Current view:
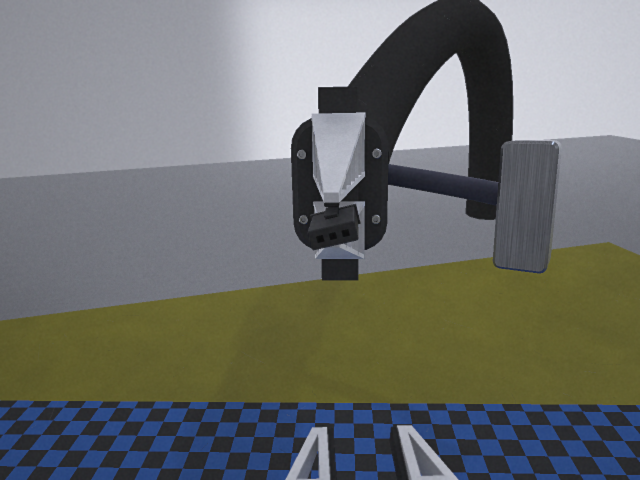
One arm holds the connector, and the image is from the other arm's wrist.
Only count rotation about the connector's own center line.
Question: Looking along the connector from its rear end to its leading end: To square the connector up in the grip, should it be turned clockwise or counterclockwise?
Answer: Counterclockwise

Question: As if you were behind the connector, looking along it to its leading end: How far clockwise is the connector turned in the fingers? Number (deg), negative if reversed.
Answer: 13

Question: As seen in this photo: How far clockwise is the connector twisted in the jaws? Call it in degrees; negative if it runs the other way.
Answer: -13

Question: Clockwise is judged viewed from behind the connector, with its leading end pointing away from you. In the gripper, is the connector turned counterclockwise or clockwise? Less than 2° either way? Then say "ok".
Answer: Clockwise
